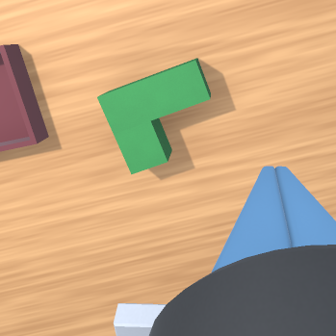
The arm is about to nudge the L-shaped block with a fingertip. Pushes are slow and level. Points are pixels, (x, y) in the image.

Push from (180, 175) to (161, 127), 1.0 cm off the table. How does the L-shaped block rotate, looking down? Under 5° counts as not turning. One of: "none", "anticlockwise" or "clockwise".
none
